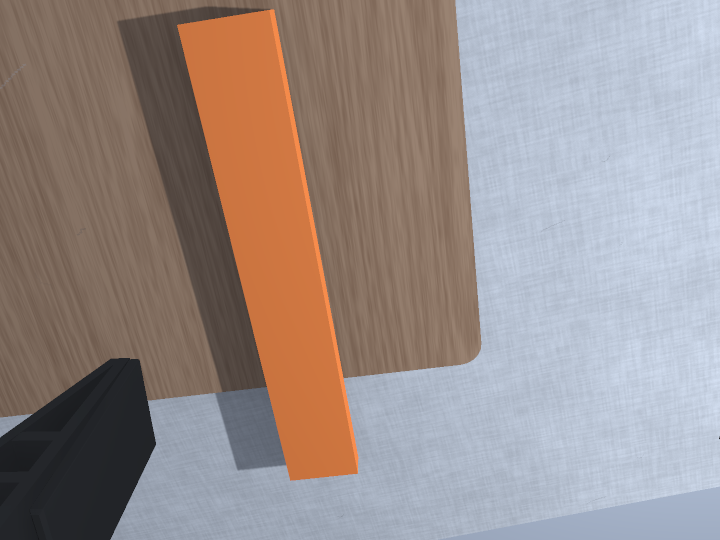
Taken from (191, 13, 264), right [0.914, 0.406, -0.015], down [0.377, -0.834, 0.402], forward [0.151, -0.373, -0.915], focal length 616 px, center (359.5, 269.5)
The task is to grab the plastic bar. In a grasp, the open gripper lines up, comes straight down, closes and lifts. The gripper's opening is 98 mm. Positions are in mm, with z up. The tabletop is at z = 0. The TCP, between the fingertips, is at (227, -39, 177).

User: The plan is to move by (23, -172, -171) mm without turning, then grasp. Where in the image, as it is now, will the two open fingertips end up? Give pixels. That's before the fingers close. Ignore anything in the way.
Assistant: (205, 467) and (388, 465)

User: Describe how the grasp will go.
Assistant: It's held firmly, and lifts cleanly.

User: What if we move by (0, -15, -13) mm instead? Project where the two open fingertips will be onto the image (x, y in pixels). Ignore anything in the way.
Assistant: (149, 419) and (643, 414)

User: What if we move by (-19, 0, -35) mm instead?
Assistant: (115, 276) and (567, 268)

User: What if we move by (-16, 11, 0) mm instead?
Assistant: (70, 314) and (687, 305)

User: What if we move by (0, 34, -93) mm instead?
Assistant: (287, 121) and (628, 113)

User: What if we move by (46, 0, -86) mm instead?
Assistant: (383, 288) and (703, 283)

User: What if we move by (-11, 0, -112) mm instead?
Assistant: (226, 191) and (521, 185)
